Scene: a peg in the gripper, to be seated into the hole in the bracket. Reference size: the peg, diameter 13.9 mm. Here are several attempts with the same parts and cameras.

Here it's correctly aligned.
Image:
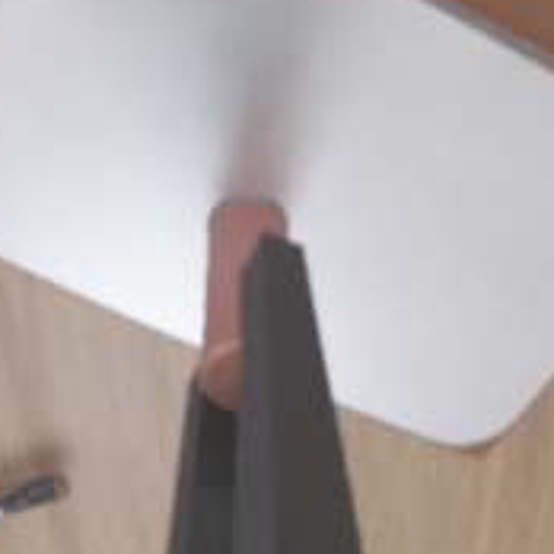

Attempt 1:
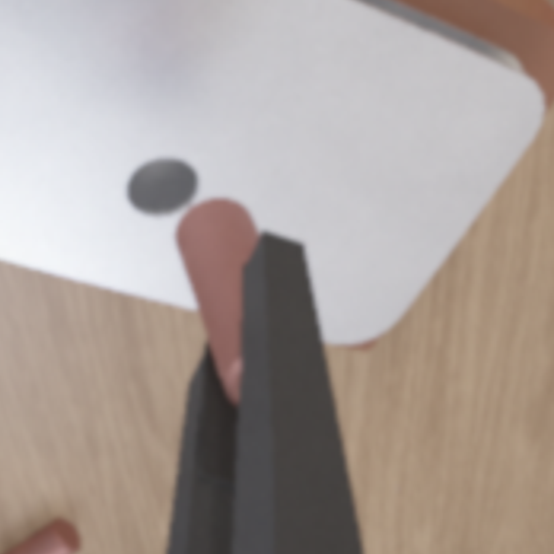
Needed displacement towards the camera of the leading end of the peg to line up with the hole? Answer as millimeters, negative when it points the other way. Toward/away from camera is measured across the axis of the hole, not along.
-7.3

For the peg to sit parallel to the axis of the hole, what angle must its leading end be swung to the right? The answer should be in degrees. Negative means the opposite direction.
2
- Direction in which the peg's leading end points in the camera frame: [-0.25, -0.45, 0.86]

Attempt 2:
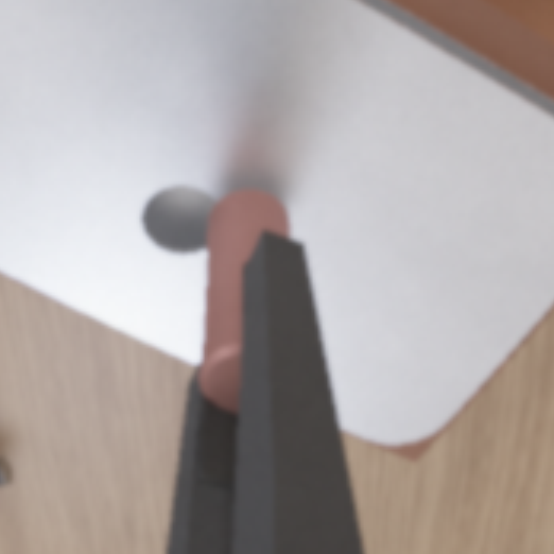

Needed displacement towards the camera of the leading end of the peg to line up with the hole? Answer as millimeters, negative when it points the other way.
-2.3

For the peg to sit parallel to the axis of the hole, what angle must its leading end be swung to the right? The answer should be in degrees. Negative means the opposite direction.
0
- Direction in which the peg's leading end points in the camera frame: [0.00, -0.49, 0.87]
